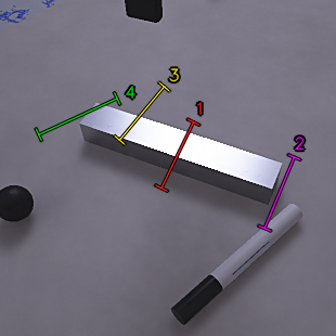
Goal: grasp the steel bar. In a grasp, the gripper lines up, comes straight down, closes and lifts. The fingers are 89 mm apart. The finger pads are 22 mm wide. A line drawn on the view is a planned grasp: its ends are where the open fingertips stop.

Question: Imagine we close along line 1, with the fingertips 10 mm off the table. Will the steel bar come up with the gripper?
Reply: Yes
